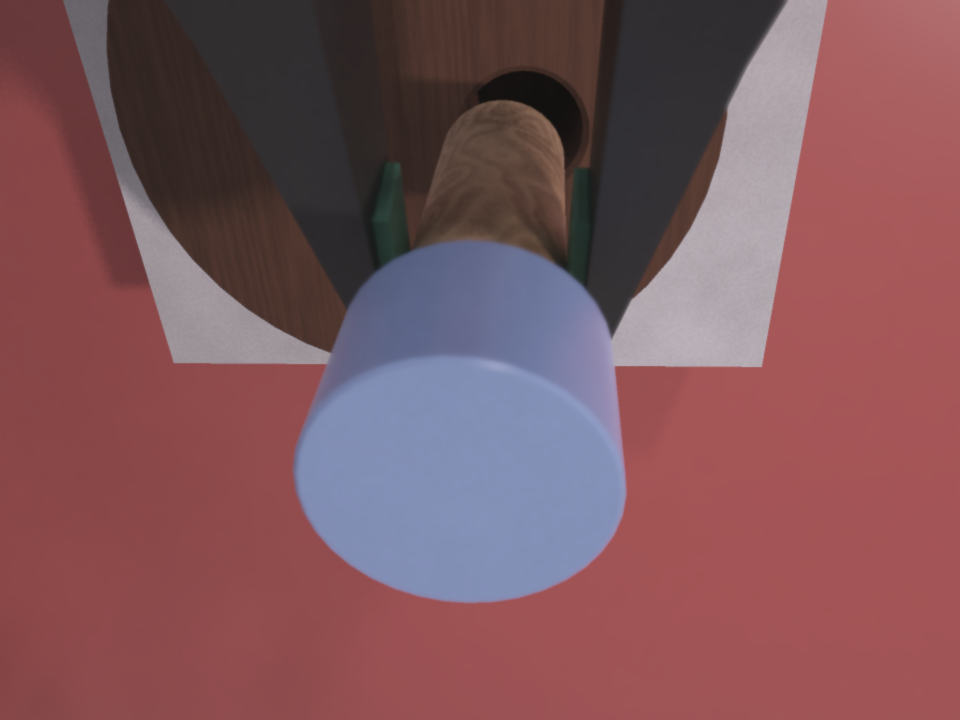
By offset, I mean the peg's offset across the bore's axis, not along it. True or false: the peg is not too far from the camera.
False
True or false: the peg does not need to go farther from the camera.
True
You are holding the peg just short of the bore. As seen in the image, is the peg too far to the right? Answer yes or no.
No
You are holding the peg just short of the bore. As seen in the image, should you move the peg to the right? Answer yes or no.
Yes
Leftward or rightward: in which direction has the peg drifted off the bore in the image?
Leftward
